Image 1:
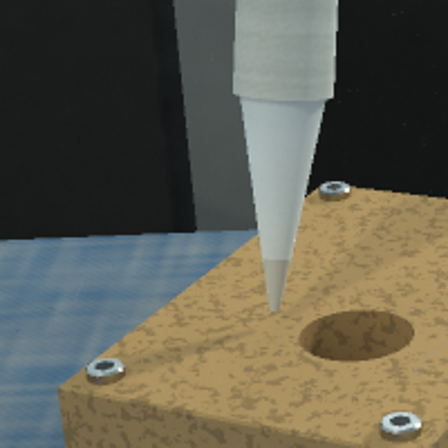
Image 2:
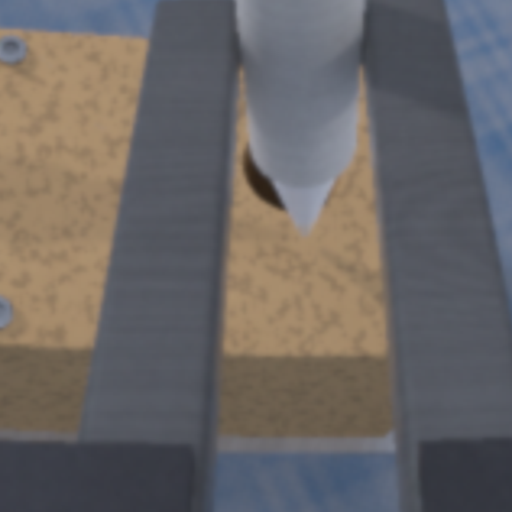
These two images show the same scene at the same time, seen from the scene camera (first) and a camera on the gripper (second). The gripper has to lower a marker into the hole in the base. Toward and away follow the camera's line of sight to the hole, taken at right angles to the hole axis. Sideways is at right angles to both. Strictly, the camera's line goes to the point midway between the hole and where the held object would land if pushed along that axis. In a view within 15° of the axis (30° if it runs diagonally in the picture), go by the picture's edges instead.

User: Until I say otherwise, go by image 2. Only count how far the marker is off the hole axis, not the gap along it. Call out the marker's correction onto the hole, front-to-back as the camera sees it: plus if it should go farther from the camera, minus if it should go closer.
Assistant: +12.2 mm
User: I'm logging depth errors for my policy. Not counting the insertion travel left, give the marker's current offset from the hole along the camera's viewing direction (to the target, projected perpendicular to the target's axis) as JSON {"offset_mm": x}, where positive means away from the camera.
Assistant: {"offset_mm": -12.2}
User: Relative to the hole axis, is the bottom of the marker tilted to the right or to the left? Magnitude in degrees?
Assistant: 12° right
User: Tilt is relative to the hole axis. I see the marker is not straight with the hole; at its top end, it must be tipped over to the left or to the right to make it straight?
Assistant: It must be tipped to the right.
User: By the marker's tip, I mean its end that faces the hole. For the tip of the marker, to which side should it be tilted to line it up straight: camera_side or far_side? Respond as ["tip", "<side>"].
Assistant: ["tip", "camera_side"]
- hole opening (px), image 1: (356, 335)
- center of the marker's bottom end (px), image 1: (274, 310)
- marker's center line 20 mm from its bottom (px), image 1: (279, 189)
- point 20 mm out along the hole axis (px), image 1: (348, 220)
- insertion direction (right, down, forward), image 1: [0.08, 0.93, 0.35]
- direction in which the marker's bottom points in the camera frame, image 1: [-0.04, 0.99, 0.15]
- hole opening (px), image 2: (292, 166)
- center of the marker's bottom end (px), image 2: (304, 233)
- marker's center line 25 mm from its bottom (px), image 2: (303, 170)
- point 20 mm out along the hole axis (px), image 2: (317, 114)
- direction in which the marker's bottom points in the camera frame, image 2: [0.07, 0.53, 0.85]
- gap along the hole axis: 2.5 mm
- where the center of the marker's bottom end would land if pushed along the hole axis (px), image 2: (301, 238)
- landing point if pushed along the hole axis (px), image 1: (275, 324)
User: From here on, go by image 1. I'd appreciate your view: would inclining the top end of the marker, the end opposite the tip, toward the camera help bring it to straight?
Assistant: Yes
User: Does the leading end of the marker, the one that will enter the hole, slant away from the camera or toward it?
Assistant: toward
